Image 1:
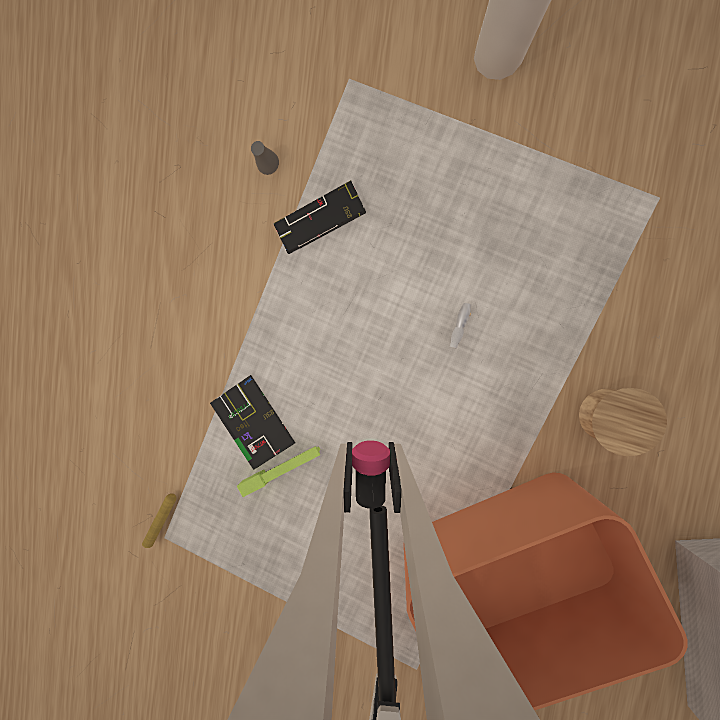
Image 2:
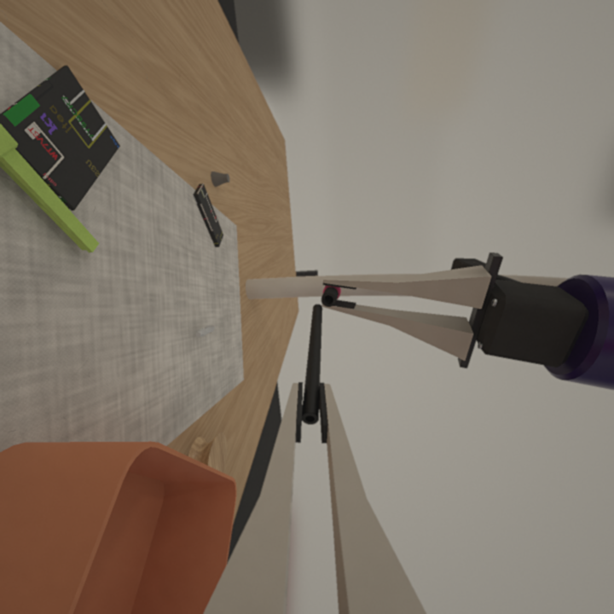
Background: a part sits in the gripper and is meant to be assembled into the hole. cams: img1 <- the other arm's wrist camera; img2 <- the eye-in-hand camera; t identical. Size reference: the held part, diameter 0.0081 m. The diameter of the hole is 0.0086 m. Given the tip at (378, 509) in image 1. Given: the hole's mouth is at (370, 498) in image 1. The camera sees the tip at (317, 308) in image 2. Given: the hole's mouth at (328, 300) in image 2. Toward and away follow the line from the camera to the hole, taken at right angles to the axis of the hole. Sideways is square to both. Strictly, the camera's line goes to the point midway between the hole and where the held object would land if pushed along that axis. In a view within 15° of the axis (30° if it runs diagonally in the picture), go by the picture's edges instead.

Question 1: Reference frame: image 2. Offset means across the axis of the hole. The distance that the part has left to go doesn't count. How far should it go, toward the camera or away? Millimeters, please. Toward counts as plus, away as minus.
+6 mm

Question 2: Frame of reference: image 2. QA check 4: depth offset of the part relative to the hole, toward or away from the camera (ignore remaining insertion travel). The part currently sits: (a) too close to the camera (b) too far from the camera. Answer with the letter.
b

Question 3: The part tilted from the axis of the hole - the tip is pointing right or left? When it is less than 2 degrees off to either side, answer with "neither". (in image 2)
Left

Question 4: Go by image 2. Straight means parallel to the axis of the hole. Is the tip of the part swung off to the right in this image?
No.

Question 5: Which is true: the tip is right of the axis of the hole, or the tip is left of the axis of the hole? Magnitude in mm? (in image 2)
Left, 5 mm

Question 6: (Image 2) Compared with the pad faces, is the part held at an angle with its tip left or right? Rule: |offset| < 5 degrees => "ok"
ok

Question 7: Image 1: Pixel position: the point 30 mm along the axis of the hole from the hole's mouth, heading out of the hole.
(370, 556)

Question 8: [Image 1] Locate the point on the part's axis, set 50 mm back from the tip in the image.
(383, 612)

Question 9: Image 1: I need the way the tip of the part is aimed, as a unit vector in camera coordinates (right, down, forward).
[-0.05, -1.00, -0.07]

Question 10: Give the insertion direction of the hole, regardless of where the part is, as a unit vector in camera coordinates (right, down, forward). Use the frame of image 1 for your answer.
[0.00, -0.97, -0.23]

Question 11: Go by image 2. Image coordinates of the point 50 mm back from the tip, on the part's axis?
(315, 343)

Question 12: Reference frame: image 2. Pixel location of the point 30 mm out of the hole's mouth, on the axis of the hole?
(321, 315)

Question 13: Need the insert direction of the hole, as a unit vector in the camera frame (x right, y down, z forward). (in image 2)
[0.23, -0.40, 0.89]

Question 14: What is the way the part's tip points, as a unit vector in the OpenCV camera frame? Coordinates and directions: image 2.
[0.07, -0.45, 0.89]

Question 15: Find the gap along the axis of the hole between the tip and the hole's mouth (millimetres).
11 mm

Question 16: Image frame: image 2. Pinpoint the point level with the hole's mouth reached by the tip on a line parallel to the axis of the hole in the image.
(320, 303)

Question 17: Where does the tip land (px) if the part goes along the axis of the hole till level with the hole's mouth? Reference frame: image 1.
(378, 488)

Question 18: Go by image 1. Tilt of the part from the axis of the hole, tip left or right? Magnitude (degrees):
Left, 3 degrees
